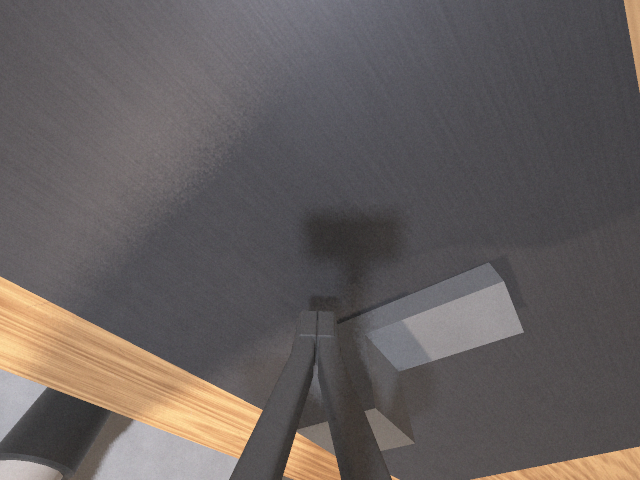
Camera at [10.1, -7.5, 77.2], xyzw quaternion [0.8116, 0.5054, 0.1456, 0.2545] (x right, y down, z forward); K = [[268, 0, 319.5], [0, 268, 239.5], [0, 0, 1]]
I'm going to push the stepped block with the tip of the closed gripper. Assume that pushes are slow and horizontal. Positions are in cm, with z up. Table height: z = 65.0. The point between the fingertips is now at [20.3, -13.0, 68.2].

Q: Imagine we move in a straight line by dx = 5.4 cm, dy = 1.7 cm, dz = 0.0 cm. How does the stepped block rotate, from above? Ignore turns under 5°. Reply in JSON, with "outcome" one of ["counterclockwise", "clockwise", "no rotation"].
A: {"outcome": "clockwise"}

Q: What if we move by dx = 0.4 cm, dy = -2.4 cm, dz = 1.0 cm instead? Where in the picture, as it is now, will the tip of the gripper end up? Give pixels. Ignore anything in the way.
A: [279, 359]
